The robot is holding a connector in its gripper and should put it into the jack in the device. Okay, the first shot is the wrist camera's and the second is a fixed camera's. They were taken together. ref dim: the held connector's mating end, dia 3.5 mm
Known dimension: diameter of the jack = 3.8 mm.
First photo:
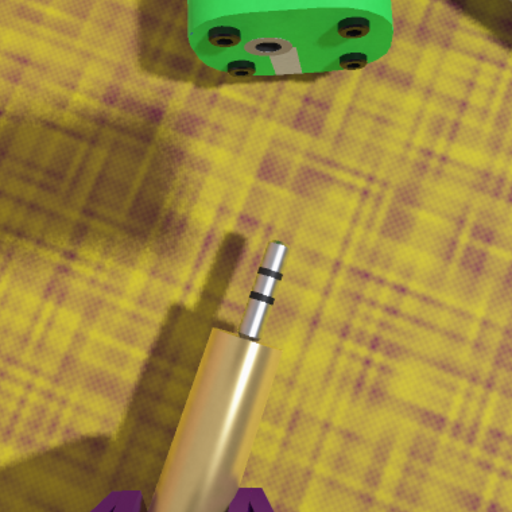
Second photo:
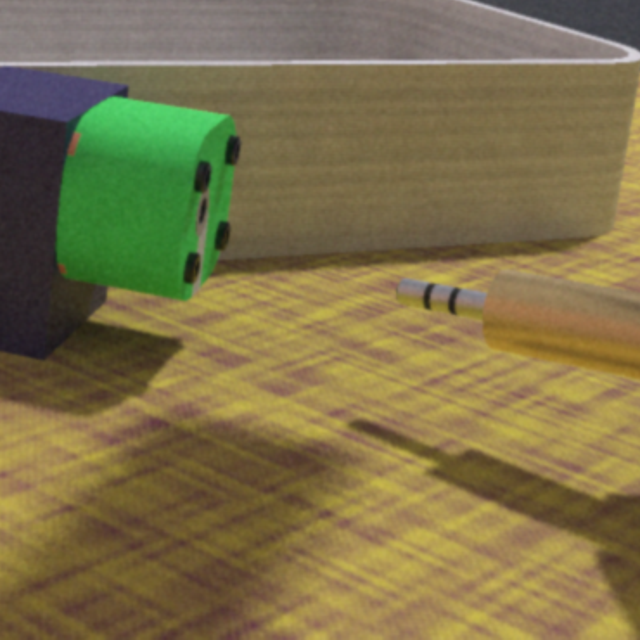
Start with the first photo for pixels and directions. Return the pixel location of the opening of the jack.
[268, 47]

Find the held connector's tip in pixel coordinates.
[280, 242]

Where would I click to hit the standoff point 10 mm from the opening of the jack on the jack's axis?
[271, 115]

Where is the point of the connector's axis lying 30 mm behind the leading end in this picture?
[207, 459]

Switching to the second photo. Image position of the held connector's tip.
[400, 290]

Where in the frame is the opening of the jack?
[202, 211]

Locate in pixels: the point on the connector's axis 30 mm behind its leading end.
[625, 333]

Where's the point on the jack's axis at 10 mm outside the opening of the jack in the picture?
[275, 224]

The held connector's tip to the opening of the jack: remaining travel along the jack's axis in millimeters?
27.3 mm

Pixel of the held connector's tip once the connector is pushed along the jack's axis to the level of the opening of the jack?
[197, 252]

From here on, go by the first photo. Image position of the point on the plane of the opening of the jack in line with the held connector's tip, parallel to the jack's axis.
[272, 61]

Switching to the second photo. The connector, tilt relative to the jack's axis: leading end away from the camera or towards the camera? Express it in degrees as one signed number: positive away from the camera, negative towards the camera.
+21.5

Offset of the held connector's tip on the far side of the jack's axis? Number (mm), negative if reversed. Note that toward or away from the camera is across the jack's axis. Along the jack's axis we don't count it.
+1.6

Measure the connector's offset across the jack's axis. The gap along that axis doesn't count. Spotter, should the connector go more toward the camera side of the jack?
Yes

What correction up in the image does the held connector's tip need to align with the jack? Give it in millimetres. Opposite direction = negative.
+5.6

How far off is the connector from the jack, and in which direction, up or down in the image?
5.6 mm down
